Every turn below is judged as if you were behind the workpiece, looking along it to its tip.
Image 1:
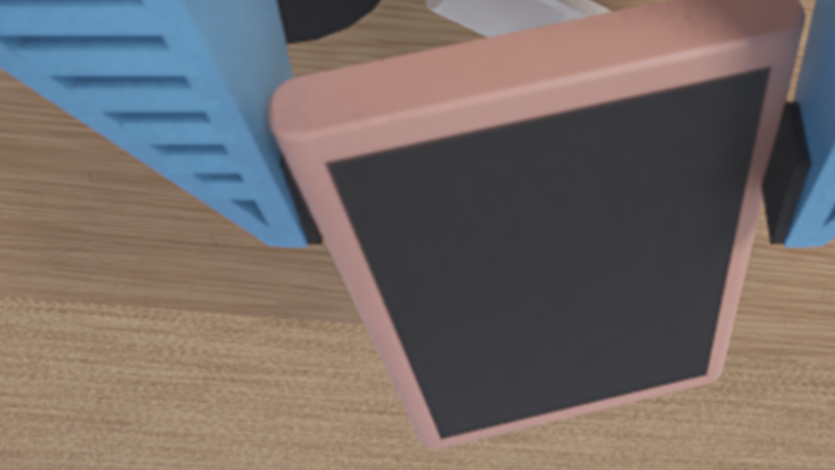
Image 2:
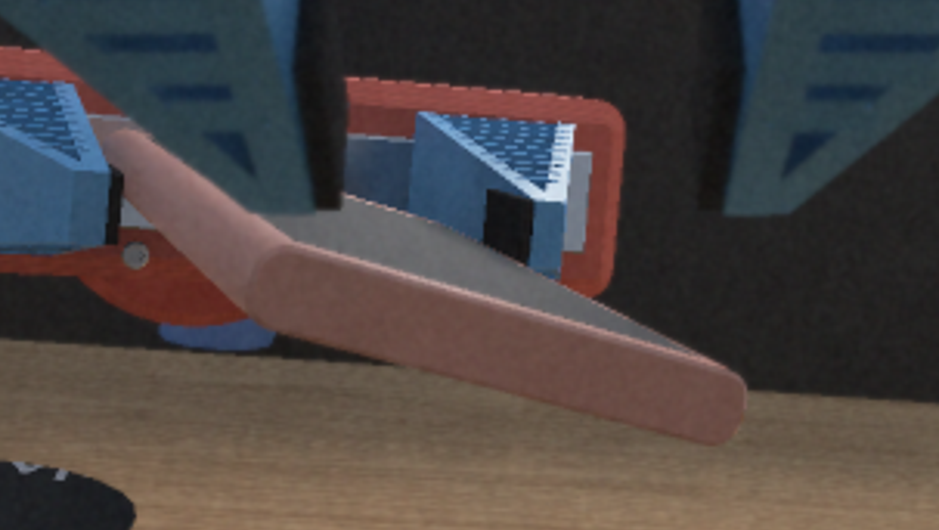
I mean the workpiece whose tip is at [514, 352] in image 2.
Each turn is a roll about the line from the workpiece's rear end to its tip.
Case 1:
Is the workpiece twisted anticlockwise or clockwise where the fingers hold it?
Anticlockwise
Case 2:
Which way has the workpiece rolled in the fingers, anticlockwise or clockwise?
Anticlockwise
